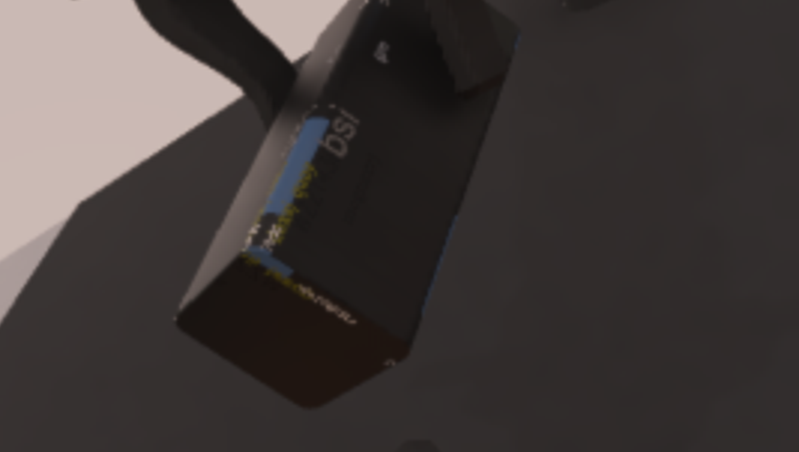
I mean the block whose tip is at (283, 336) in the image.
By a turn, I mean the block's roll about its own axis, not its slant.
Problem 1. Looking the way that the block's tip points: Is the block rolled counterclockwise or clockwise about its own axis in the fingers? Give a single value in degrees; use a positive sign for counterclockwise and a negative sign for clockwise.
-19

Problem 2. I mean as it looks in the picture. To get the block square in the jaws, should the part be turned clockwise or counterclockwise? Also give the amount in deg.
clockwise, 19 degrees

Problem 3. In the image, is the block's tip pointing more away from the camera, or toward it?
toward

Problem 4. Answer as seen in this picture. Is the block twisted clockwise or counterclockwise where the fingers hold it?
counterclockwise
